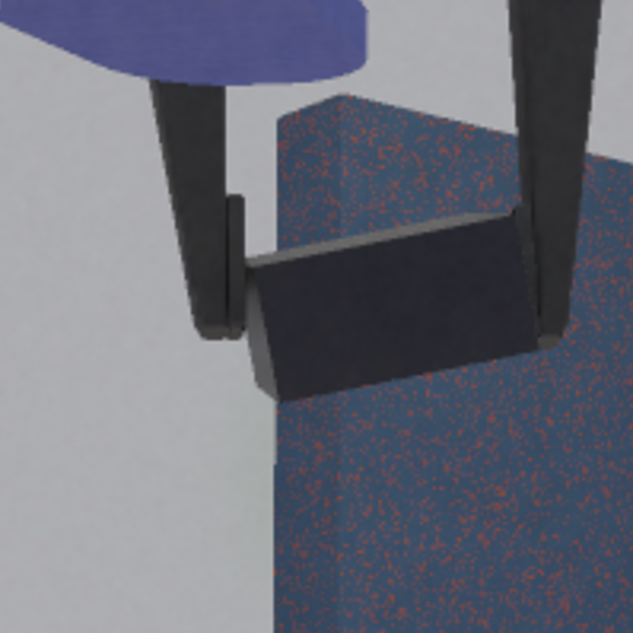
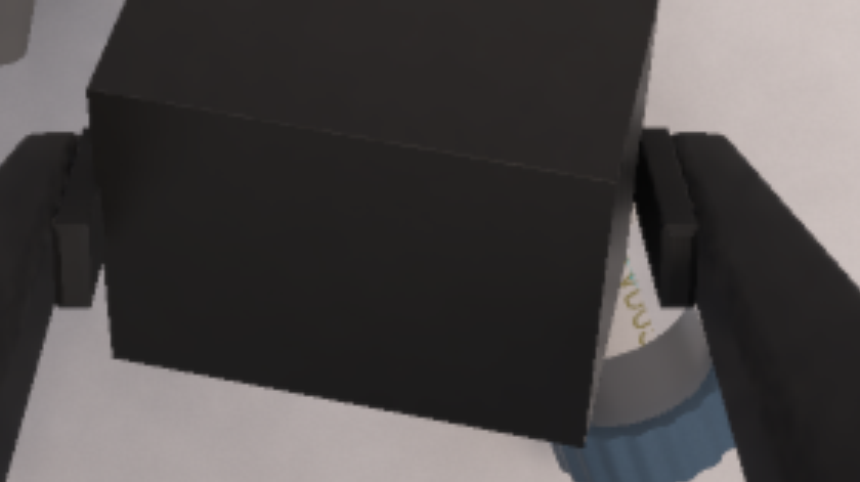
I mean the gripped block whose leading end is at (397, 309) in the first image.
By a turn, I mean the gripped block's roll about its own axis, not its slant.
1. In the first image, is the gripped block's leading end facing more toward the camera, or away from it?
Toward
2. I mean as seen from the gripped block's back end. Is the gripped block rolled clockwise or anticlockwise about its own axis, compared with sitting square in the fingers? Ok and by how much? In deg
Clockwise, 13°
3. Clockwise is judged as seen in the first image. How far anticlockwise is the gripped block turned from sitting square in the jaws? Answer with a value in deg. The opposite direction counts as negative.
13
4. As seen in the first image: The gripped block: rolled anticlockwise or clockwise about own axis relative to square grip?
Anticlockwise
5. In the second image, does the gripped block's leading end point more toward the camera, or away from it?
Away
